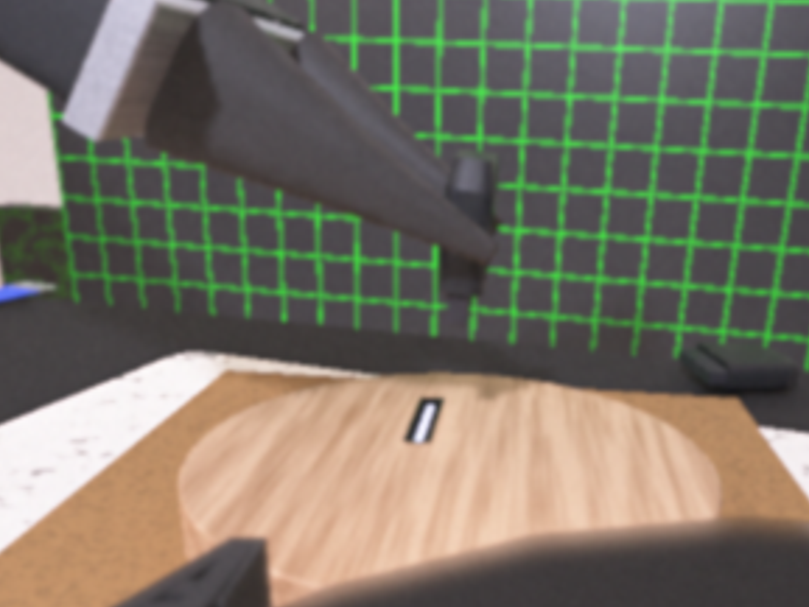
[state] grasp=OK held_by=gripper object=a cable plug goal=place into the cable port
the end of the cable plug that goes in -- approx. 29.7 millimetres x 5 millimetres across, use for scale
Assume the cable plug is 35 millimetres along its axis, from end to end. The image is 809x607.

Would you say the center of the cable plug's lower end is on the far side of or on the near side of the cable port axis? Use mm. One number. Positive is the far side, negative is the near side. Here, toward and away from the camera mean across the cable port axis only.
0.9
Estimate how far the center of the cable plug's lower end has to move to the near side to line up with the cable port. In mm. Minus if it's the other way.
0.9
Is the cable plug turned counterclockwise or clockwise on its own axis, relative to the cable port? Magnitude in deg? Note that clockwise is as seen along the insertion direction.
Counterclockwise, 1 degree
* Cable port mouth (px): (425, 418)
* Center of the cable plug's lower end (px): (459, 309)
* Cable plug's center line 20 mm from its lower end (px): (469, 224)
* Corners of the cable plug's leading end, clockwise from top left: (453, 293), (473, 295), (466, 327), (443, 324)
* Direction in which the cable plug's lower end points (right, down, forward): [-0.13, 0.93, 0.35]
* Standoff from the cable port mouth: 27.5 mm
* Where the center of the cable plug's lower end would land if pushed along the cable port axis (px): (456, 417)
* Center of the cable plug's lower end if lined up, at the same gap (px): (427, 309)
